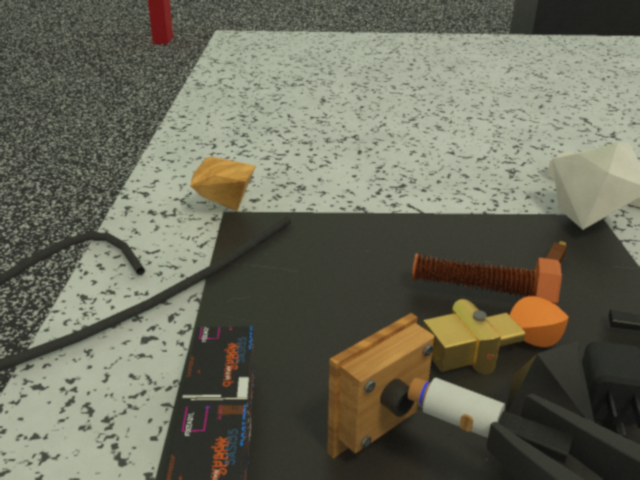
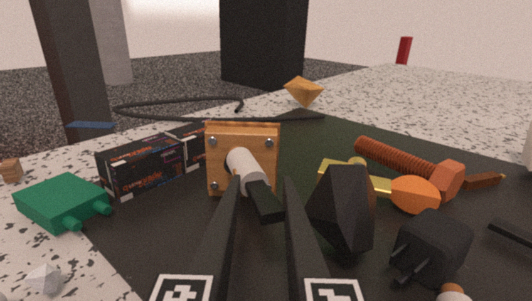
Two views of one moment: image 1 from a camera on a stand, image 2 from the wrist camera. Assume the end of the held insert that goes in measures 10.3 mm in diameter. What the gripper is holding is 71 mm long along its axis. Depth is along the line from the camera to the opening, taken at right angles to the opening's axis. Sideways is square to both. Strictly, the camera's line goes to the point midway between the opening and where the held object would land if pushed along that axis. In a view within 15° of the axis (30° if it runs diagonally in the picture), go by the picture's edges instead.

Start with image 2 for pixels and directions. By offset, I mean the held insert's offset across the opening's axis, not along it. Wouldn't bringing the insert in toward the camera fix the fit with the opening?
No
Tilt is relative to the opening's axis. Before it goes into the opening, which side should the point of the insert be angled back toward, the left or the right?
It should be angled back toward the right.
